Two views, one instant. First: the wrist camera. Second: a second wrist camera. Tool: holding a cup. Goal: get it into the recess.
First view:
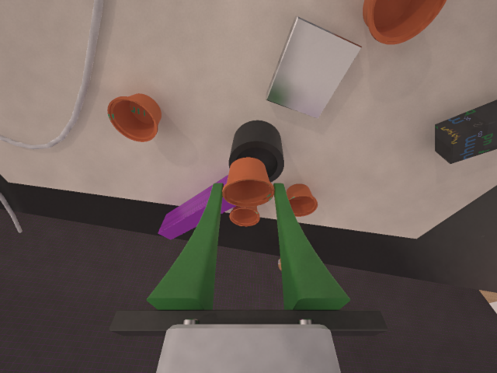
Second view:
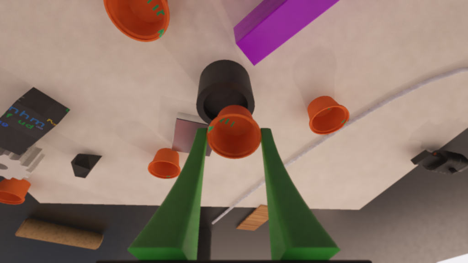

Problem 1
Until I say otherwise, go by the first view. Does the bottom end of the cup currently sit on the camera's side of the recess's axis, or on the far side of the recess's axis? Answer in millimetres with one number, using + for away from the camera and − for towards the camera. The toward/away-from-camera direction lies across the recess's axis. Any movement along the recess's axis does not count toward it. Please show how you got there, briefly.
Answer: The first view: leading end at x=247, y=169, recess at x=256, y=165
The second view: leading end at x=234, y=121, recess at x=225, y=107
Let g be the gap along the axis, d the offset away from the first view's camera, and s the offset to the right in the first view
s ≈ -5.6 mm
In the first view it looks 2.8 mm out along the axis: 0.61 g + 0.79 d + 0.03 s = 2.8
In the second view it looks 9.0 mm out along the axis: 0.61 g - 0.79 d - 0.03 s = 9.0
Solving: g = 9.7 mm, d = -3.7 mm
=> -3.7

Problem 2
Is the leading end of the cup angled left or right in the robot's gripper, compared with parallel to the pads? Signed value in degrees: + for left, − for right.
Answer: 2

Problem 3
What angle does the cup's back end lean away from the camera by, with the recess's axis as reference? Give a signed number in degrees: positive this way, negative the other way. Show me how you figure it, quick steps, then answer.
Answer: Leading end at x=247, y=169
10 mm back along its center line: x=248, y=182
If it were straight, that would be at x=246, y=180
The difference has a component of 2.4 px away from the camera
At about 1.21 px/mm, that's 2.4 / 1.21 = 2.0 mm
Its back end leans asin(2.0 / 10) = 12° that way, so its leading end points towards the camera
=> 12
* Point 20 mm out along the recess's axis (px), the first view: x=255, y=185
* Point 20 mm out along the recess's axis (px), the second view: x=226, y=128
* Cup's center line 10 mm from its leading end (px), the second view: x=234, y=129
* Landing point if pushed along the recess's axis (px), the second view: x=234, y=111
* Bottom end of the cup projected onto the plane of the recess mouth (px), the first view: x=248, y=160
